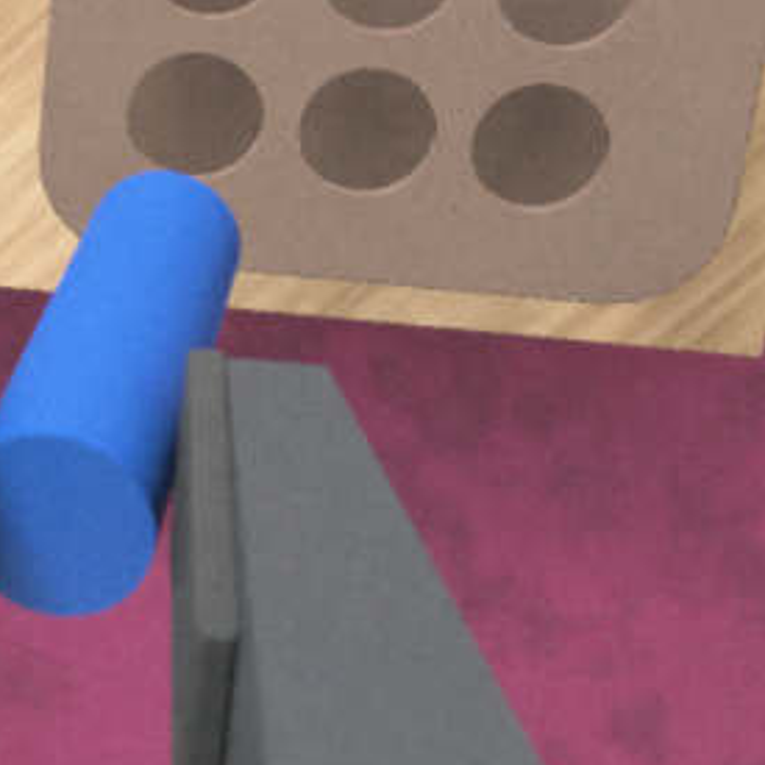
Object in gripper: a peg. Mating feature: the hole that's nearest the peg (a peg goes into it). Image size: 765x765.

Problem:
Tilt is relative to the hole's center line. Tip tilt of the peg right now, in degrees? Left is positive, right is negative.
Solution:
-9°
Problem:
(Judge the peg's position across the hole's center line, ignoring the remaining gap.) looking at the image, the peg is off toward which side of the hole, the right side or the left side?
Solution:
the left side
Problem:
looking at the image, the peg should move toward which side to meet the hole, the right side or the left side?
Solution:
the right side
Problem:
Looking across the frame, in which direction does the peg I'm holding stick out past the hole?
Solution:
To the left.
